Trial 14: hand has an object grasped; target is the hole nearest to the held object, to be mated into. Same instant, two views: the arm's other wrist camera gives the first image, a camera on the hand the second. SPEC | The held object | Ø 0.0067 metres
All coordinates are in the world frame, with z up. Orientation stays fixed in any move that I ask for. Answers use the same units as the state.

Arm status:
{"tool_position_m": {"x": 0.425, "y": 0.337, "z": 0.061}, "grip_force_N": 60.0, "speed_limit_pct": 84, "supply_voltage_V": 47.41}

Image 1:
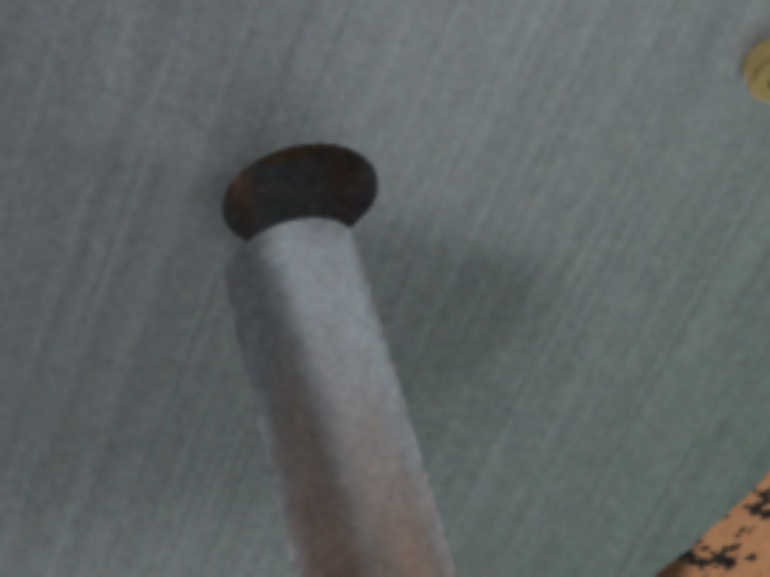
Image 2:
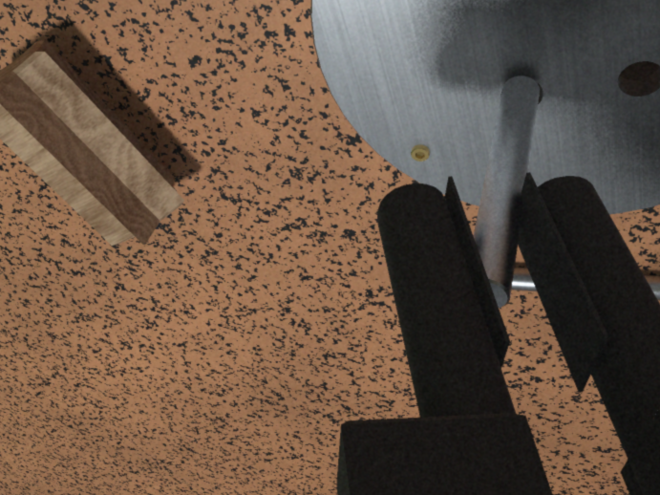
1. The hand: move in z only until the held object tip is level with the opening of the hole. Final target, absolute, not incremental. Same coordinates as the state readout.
{"x": 0.425, "y": 0.337, "z": 0.059}
